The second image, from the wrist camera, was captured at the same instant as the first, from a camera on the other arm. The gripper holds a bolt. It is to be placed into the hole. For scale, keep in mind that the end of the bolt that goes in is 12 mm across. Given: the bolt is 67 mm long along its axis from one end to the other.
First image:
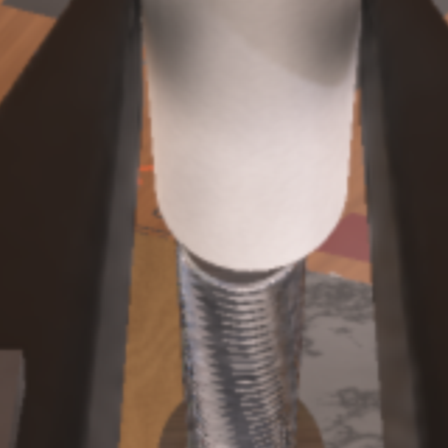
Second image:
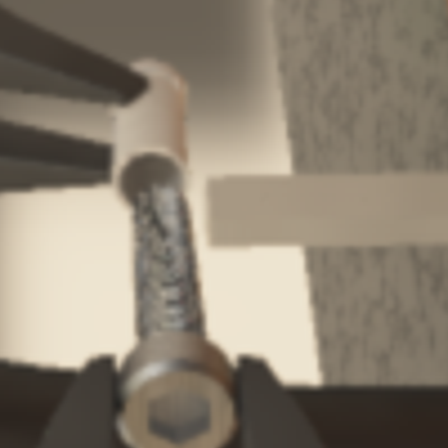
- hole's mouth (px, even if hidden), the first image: (251, 181)
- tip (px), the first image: (241, 225)
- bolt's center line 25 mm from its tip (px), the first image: (241, 338)
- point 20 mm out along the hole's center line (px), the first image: (251, 286)
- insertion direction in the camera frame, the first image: [0.00, -0.64, -0.77]
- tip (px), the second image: (160, 211)
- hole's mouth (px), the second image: (151, 182)
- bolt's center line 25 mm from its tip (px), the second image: (166, 274)
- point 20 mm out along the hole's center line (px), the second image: (152, 227)
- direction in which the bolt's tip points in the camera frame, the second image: [-0.02, -0.43, 0.90]
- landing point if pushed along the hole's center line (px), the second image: (159, 186)
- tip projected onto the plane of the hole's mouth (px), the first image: (240, 163)
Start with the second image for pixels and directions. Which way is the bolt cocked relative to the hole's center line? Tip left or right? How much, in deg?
left, 1.2°
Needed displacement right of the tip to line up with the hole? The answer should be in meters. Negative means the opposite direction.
-0.002
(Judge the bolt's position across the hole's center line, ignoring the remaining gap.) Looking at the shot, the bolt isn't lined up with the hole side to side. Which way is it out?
Right
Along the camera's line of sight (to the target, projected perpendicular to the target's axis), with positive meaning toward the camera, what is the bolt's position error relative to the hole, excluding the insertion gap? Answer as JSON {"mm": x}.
{"mm": -1}
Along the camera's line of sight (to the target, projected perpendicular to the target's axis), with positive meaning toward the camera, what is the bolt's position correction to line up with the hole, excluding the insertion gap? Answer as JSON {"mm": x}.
{"mm": 1}
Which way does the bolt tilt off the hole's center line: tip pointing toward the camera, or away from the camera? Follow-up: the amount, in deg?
toward, 0.3°
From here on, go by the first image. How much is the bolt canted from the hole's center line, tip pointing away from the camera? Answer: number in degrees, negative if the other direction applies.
-1.2
